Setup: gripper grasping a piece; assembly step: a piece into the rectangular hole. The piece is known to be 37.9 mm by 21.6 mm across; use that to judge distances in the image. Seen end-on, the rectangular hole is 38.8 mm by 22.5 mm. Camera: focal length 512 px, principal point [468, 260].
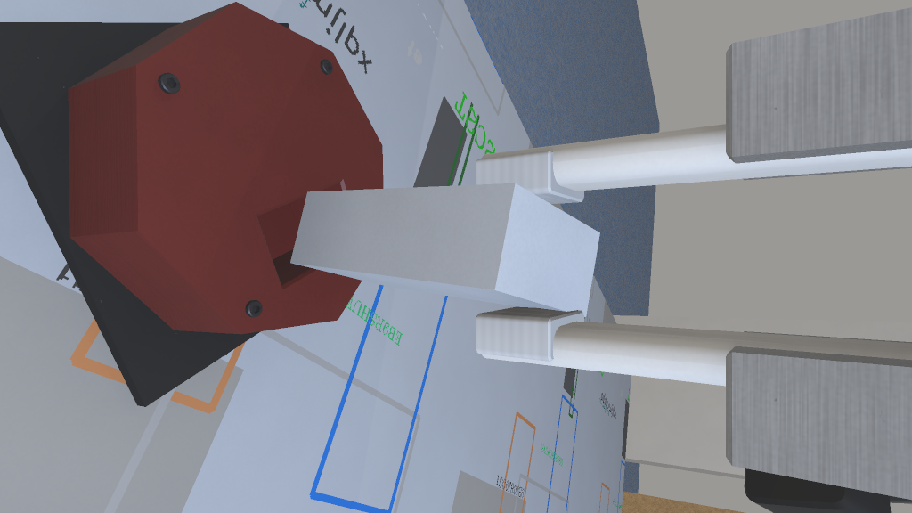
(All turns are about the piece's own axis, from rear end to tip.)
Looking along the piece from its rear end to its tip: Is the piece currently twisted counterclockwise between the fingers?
no
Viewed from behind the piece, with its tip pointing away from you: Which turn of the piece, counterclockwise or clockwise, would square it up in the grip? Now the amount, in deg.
counterclockwise, 12.8°
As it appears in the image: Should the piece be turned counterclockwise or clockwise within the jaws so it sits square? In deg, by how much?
counterclockwise, 12.8°
